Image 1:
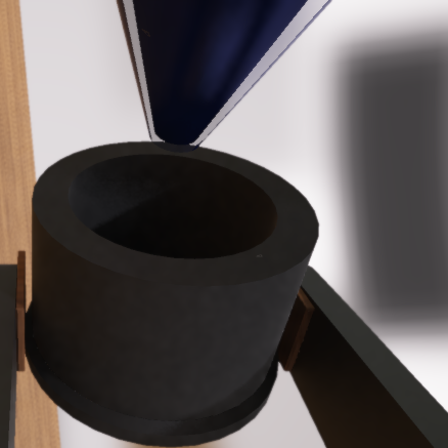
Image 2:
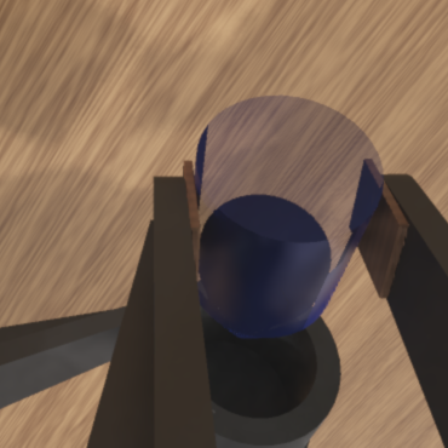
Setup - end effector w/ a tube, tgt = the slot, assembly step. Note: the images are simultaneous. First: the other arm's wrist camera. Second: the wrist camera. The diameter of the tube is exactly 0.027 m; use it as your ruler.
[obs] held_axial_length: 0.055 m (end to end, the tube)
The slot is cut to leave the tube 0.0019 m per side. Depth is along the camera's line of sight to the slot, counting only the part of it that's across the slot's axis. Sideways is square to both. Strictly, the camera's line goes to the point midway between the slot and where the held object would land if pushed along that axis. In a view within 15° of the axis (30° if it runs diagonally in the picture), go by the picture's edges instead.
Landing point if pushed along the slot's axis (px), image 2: x=233, y=349
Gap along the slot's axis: 11.3 mm
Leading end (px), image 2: x=244, y=323
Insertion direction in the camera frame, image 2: [-0.14, 0.70, 0.70]
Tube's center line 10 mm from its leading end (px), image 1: x=193, y=67
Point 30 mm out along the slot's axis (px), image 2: x=285, y=273

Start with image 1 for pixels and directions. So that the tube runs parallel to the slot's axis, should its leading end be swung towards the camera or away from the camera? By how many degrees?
7° towards
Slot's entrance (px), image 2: x=250, y=350
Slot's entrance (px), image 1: x=169, y=198
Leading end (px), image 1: x=174, y=138
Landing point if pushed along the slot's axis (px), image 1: x=162, y=210

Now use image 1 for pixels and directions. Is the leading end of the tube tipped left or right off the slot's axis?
Left

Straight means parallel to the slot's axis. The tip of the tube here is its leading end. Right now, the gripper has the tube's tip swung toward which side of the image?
Left

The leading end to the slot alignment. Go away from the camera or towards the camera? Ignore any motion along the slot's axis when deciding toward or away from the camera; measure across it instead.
Away

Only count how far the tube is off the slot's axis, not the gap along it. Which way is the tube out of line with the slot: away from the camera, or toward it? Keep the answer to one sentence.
It is out of line toward the camera.
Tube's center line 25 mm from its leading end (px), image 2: x=260, y=264

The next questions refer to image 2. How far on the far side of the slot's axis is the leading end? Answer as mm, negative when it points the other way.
-1.8

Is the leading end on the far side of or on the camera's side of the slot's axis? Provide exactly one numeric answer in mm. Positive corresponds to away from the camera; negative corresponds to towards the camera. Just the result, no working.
-1.8
